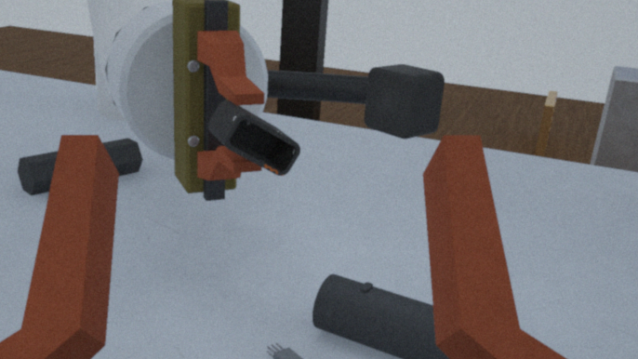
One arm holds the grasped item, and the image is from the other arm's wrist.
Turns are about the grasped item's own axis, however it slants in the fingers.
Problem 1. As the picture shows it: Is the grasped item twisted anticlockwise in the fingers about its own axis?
no
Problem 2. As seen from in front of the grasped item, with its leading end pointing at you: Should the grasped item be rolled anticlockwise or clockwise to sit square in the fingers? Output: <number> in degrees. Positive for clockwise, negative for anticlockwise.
-30.8
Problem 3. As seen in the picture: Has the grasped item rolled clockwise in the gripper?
yes
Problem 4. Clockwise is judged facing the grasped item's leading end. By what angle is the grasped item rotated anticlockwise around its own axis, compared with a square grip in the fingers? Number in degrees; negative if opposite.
-30.8
